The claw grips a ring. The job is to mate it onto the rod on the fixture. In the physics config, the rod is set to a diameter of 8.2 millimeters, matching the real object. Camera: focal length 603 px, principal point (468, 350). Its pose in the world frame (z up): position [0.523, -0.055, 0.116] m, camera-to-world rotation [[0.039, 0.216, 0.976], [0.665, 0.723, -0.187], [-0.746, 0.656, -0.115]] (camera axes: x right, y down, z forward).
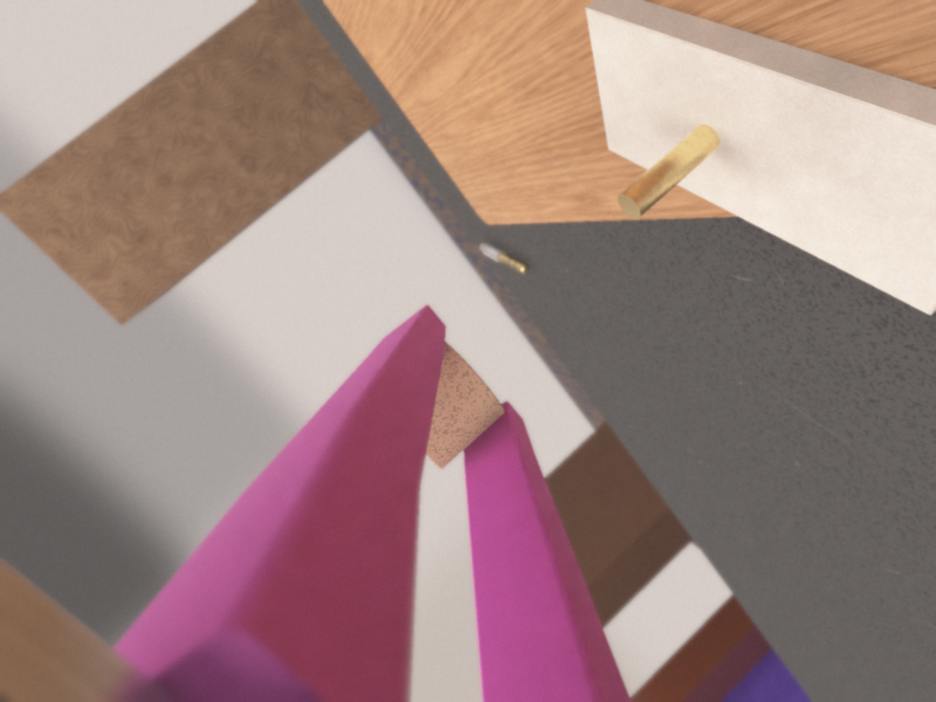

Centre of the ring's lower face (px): (471, 374)
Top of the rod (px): (628, 206)
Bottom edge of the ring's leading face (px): (504, 412)
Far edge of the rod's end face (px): (623, 211)

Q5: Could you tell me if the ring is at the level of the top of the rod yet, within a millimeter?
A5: No
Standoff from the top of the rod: 62.0 mm
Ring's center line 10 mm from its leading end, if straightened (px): (442, 400)
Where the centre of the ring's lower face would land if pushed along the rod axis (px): (642, 222)

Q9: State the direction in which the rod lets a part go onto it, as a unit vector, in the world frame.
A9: [0.00, 0.00, -1.00]

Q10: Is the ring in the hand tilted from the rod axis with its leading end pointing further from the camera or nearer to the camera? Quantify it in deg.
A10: 0 degrees

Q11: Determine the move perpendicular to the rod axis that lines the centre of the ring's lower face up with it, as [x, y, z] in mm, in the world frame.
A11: [-1.2, -5.5, 0.0]

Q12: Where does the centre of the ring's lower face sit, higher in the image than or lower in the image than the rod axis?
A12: Lower

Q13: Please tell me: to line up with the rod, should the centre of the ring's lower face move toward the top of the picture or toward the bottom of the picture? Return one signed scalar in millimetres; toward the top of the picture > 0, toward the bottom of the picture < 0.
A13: 5.7
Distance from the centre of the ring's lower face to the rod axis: 5.7 mm
